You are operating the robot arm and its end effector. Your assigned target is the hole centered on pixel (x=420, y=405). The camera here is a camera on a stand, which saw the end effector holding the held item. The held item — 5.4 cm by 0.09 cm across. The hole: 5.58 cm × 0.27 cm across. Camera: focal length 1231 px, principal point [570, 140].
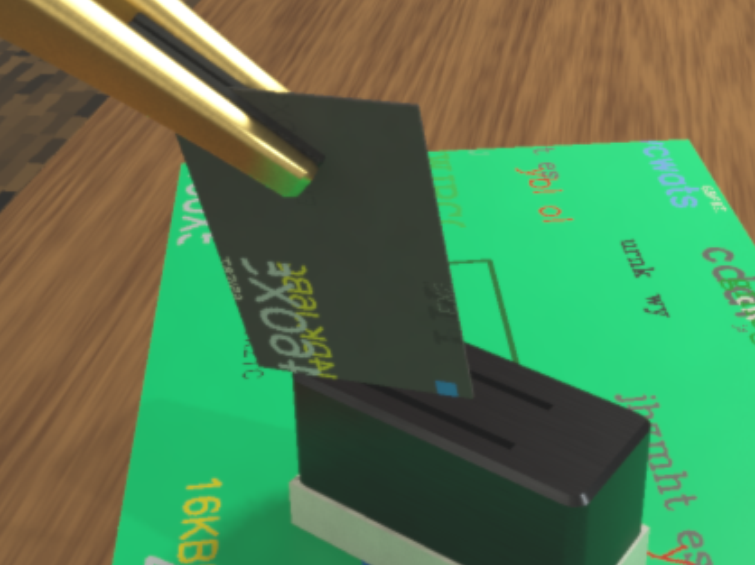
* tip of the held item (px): [364, 381]
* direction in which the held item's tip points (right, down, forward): [0.07, 0.77, 0.64]
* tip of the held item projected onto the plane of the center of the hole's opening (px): [366, 441]
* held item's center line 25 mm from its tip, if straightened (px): [361, 292]
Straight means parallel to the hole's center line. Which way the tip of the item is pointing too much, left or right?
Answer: It points too much to the right.
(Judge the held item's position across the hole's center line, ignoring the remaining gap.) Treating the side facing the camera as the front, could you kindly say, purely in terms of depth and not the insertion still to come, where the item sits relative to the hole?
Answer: In front of it
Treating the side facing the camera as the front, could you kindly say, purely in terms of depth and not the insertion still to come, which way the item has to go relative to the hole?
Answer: Toward the back
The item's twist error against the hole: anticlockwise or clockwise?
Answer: The twist error is anticlockwise.
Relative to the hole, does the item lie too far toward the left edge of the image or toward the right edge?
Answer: It lies too far toward the left edge.
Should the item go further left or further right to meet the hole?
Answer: right
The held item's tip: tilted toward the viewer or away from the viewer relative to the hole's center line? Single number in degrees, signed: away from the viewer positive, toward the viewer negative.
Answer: +12
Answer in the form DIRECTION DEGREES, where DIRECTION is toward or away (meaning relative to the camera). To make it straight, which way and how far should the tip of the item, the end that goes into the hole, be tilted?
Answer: toward 12
